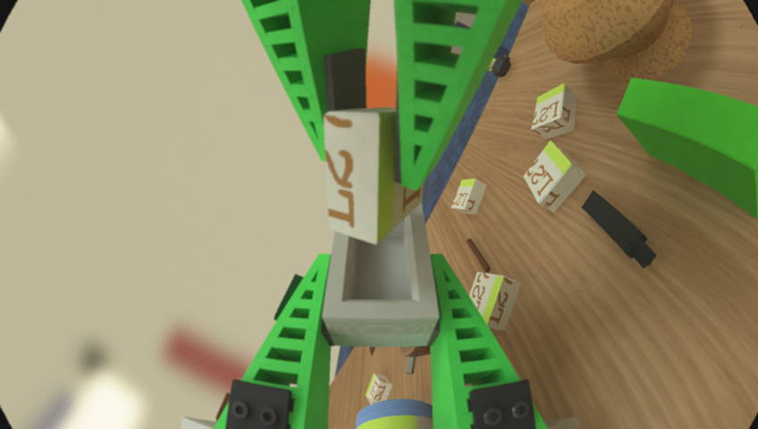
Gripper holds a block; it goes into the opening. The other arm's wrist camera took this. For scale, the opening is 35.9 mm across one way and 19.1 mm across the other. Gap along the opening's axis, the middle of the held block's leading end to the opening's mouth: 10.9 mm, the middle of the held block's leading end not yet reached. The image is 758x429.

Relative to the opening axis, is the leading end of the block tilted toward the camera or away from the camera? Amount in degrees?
17° toward
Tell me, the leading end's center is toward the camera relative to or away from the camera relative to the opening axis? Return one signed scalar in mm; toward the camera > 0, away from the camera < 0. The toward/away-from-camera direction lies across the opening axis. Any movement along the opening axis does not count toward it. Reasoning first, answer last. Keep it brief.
Leading end at (380, 216), opening at (380, 250)
Gap along the axis ≈ 10.9 mm
Pushed straight in, it lands at (380, 239)
Its miss has a component of 11.1 px away from the camera
Scale that way ≈ 2.21 px/mm
Offset = 11.1 / 2.21 = 5.0 mm
Final answer: -5.0
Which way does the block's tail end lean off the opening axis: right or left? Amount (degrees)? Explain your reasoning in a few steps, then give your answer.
Leading end at (380, 216)
30 mm back along its center line: (383, 121)
If it were straight, that would be at (380, 129)
The difference has a component of 2.4 px right
At about 3.75 px/mm, that's 2.4 / 3.75 = 0.6 mm
Its tail end leans asin(0.6 / 30) = 1° that way, so its leading end points left
Final answer: 1° right
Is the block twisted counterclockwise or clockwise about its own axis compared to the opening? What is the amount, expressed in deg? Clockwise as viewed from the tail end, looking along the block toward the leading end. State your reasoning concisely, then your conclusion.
Across its leading end, its midline runs from (362, 211) to (400, 221)
Matched to the opening, that would run from (359, 216) to (402, 217)
So it's rolled about 29° clockwise
Final answer: 29° clockwise
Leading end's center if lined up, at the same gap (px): (380, 227)
